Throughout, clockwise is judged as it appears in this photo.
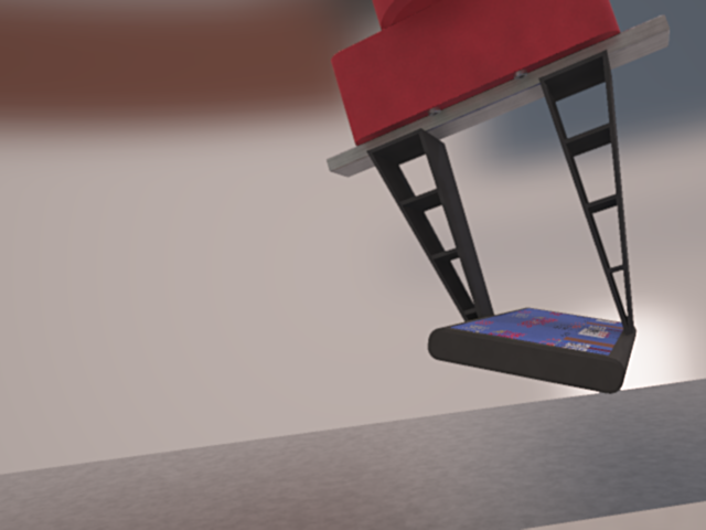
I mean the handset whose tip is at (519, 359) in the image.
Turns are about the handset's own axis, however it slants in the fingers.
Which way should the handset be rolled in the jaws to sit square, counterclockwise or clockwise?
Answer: Counterclockwise

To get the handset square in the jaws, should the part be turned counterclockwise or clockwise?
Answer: Counterclockwise
